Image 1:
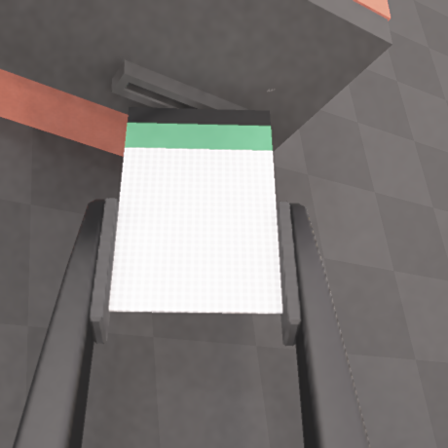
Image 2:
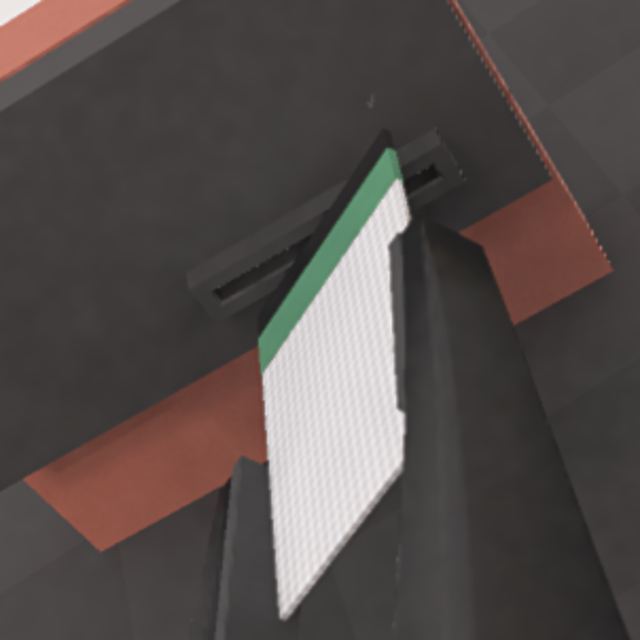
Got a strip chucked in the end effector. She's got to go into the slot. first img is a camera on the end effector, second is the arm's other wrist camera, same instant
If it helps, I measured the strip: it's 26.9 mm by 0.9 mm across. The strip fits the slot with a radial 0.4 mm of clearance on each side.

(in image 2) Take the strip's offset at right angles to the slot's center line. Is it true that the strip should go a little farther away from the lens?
Yes

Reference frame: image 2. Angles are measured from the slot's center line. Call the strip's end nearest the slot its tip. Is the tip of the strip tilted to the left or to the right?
The tip is tilted to the right.

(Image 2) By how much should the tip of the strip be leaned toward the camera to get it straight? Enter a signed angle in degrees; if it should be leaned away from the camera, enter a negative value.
2°

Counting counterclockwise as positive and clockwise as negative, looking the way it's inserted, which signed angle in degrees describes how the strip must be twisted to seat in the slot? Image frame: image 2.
-29°
